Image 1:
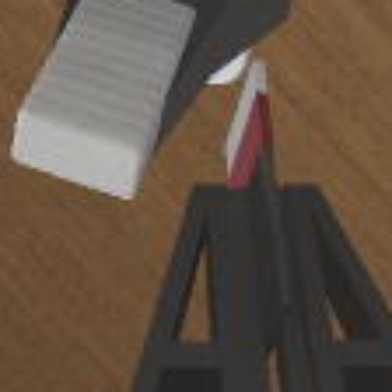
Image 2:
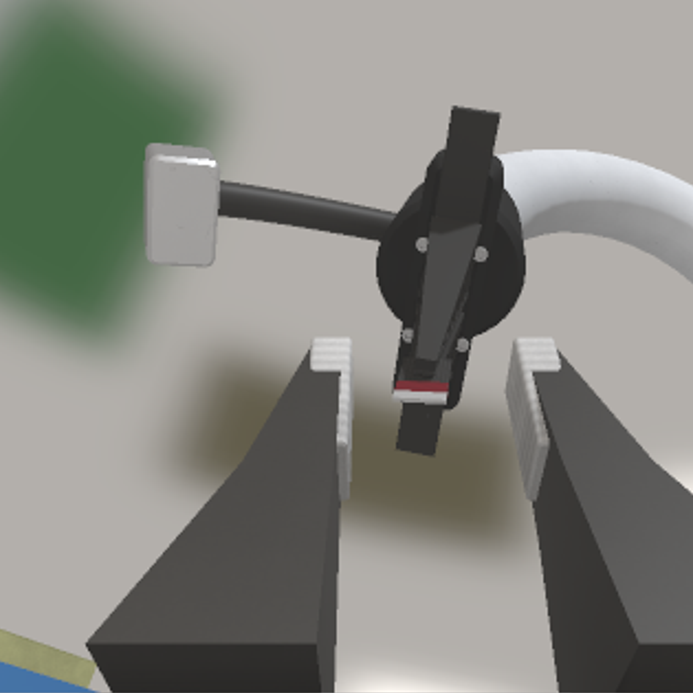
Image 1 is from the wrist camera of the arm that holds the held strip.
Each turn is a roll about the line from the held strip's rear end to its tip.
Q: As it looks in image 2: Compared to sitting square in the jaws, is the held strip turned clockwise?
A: No

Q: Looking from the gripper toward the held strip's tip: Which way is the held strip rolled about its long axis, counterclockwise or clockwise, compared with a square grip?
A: Clockwise

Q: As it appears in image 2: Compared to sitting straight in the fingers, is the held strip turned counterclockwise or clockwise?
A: Counterclockwise
